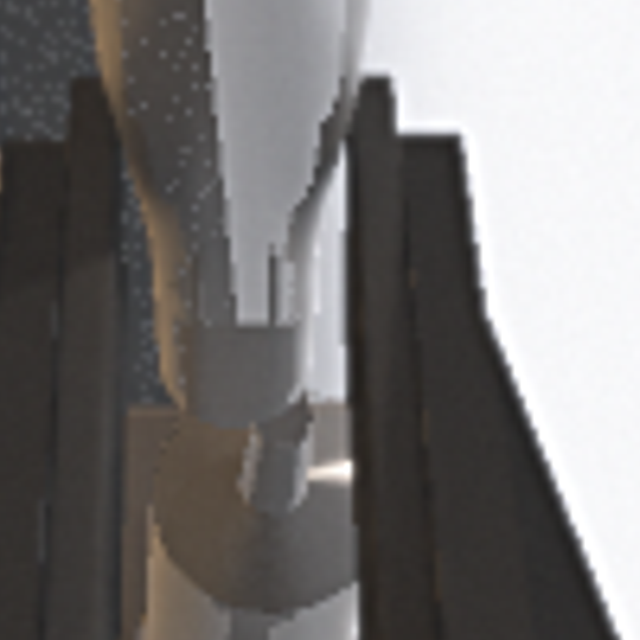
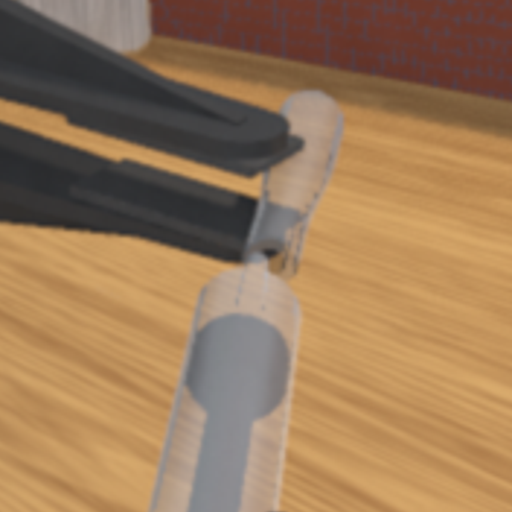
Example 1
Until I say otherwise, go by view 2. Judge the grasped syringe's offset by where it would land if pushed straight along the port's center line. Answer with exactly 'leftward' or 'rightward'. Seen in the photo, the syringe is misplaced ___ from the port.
leftward

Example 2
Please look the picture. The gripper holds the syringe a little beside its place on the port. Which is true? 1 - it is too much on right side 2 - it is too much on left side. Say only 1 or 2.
2

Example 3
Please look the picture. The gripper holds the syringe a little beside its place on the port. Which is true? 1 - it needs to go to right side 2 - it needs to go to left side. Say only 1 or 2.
1

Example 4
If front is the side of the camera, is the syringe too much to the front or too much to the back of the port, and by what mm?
Too much to the front, 2.5 mm.

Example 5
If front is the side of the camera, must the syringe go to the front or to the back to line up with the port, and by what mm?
To the back, 2.5 mm.

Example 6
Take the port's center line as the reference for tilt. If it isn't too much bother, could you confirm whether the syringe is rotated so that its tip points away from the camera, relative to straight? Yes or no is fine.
No

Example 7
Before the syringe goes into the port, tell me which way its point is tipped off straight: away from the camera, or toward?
Toward

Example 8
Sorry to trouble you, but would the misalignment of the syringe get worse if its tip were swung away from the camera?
No

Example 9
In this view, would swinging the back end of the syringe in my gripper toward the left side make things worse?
No
